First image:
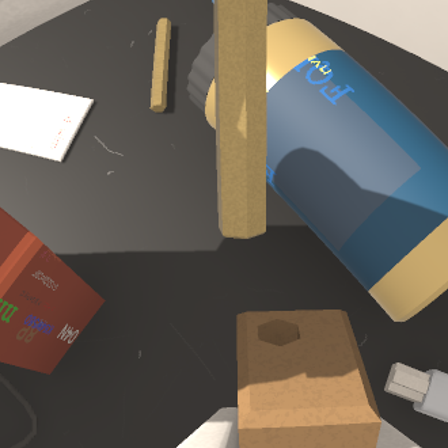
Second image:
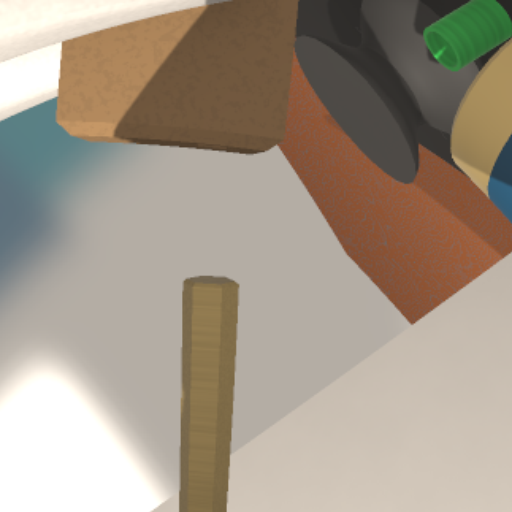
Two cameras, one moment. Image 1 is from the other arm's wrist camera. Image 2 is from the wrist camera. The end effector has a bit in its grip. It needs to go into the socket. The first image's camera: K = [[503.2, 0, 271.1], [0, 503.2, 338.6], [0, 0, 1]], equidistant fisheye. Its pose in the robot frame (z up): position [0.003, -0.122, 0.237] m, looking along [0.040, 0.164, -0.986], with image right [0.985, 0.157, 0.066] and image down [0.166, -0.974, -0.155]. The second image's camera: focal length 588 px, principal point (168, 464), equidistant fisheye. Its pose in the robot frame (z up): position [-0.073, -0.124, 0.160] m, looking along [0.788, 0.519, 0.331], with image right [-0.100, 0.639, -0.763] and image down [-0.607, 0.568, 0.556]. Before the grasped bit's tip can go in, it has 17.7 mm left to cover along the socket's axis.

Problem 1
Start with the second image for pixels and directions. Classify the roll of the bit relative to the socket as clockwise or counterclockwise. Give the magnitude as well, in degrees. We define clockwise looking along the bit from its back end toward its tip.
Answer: Counterclockwise, 11°
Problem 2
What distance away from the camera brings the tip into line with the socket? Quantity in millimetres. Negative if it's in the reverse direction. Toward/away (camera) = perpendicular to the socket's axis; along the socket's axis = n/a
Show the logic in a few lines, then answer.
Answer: The second image: tip at (210, 279), socket at (213, 146)
The first image: tip at (242, 231), socket at (278, 332)
Let g be the gap along the axis, d the offset away from the second image's camera, and s the offset to the right in the second image
s ≈ 1.4 mm
In the second image it looks 17.4 mm out along the axis: 1.0 g + 0.05 d = 17.4
In the first image it looks -5.7 mm across the axis (right is positive): 0.99 d - 0.15 s = -5.7
Solving: g = 17.7 mm, d = -5.5 mm
=> 5.5
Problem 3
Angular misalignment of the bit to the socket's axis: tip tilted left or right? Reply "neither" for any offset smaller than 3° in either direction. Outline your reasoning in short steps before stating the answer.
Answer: Tip at (210, 279)
30 mm back along its center line: (203, 479)
If it were straight, that would be at (188, 479)
The difference has a component of 15.8 px right
At about 6.66 px/mm, that's 15.8 / 6.66 = 2.4 mm
Its back end leans asin(2.4 / 30) = 5° that way, so its tip points left
=> Left
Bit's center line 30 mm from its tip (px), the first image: (240, 26)
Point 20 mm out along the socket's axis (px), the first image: (280, 219)
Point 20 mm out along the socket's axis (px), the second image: (199, 287)
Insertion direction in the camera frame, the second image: [0.09, -0.88, -0.47]
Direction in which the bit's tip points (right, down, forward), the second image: [0.01, -0.88, -0.48]
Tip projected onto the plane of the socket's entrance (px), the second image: (225, 145)
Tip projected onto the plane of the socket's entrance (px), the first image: (244, 329)
